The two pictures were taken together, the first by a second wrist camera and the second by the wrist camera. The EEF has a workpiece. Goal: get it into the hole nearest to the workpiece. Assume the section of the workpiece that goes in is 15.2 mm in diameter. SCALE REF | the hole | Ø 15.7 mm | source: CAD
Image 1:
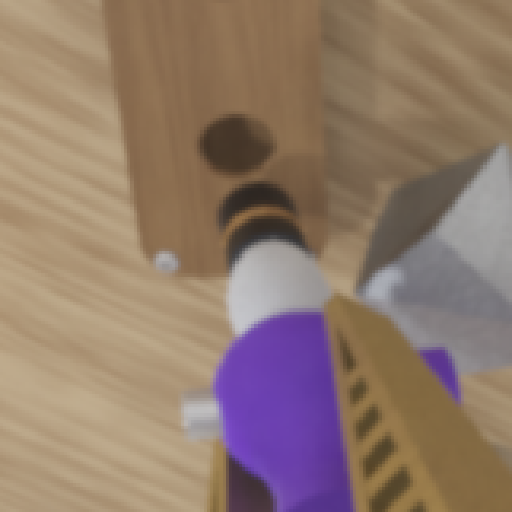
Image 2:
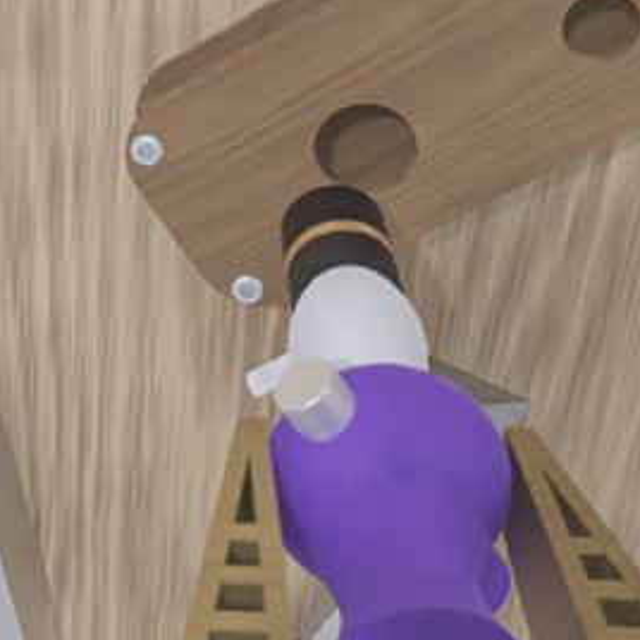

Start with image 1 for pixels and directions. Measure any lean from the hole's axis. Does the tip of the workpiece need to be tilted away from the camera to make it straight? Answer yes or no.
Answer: no
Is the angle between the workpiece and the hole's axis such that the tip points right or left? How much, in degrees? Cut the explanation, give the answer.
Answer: 8 degrees left
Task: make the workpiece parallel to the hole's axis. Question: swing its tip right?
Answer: yes
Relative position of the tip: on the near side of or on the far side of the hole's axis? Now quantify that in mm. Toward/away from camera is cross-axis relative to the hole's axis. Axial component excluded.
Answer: 8 mm to the far side
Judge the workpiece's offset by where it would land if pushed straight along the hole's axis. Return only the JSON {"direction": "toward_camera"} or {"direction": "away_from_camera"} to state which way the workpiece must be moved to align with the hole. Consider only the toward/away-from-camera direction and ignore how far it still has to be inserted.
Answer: {"direction": "toward_camera"}
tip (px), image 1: (255, 212)
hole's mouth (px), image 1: (237, 147)
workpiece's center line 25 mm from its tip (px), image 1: (277, 293)
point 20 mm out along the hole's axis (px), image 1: (237, 207)
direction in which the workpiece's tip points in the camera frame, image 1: [-0.01, -0.48, 0.88]
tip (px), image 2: (331, 225)
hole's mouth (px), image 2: (365, 150)
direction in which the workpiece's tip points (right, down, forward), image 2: [0.02, -0.50, 0.86]
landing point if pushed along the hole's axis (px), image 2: (330, 188)
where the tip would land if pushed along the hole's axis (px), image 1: (255, 178)
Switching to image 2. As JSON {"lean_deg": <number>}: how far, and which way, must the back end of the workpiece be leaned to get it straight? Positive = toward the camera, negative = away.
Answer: {"lean_deg": 6}
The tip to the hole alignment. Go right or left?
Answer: right
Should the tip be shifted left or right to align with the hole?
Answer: right
